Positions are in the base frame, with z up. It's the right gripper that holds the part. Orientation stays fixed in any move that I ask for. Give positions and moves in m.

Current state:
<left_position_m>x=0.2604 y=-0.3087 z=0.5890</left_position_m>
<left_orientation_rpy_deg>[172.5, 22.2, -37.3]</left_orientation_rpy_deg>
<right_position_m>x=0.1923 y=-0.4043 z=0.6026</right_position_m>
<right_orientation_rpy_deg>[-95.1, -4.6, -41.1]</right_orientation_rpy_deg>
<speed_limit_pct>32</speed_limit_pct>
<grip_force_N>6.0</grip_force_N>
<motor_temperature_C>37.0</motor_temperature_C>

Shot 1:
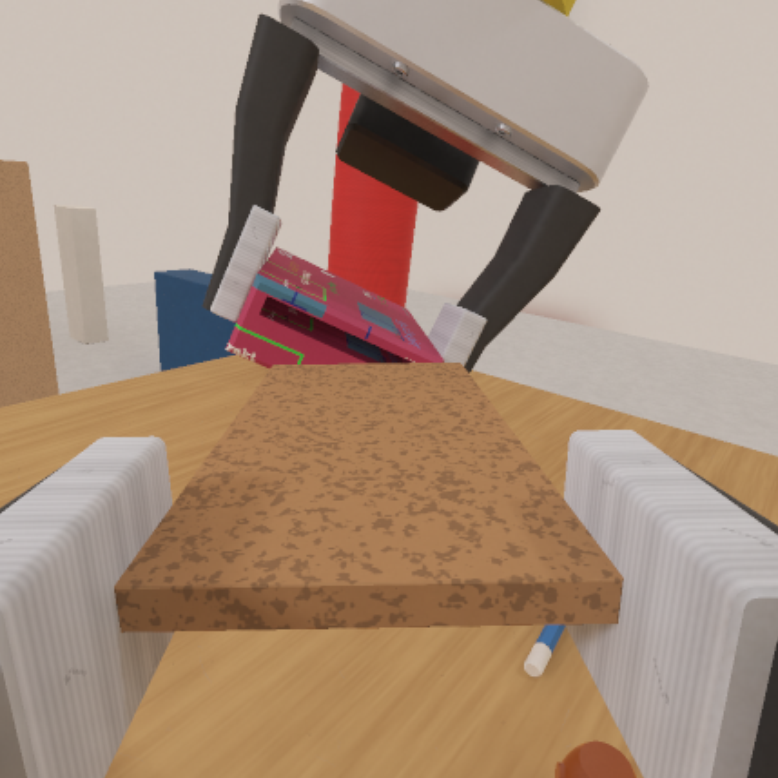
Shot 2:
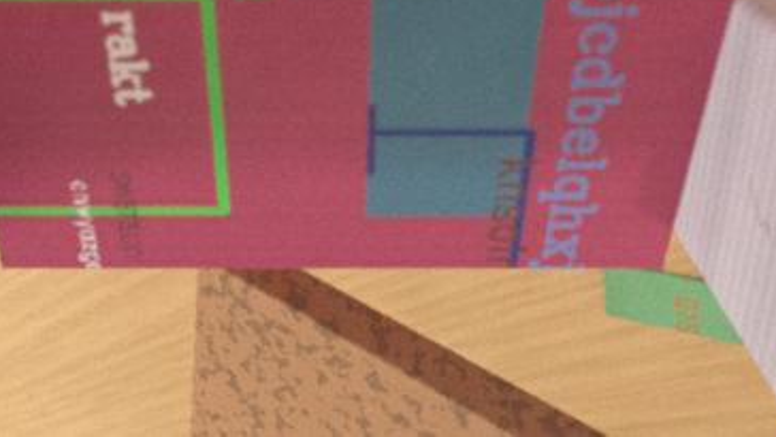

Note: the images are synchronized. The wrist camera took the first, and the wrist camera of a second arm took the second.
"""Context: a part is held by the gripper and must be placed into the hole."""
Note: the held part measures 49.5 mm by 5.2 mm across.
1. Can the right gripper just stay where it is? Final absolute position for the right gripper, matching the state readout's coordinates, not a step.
x=0.1923 y=-0.4043 z=0.6026

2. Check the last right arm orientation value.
[-95.1, -4.6, -41.1]
